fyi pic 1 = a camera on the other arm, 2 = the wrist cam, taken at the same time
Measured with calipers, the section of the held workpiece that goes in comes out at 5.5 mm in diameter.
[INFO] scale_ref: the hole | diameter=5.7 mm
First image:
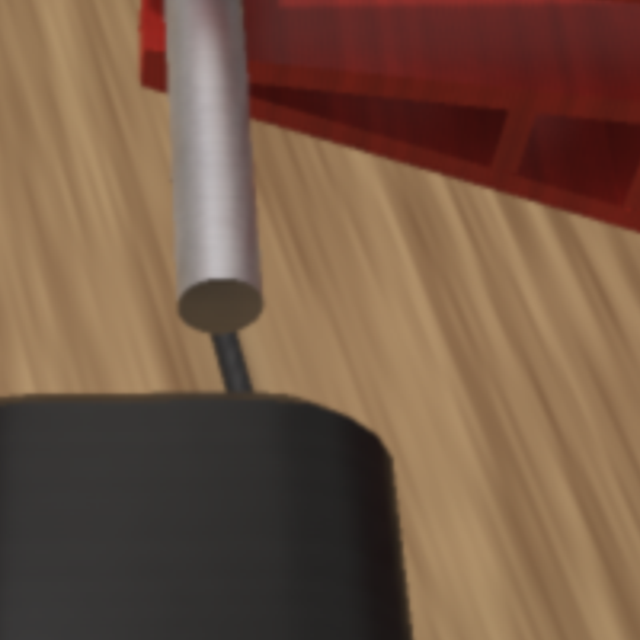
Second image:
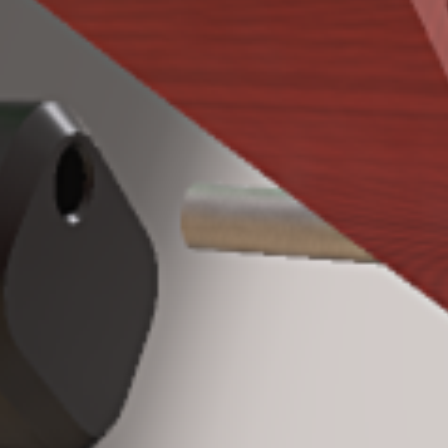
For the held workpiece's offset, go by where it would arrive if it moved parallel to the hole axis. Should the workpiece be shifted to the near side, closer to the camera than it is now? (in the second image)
Yes
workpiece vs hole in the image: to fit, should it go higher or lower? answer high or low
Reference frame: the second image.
high
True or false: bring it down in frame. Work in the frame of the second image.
False
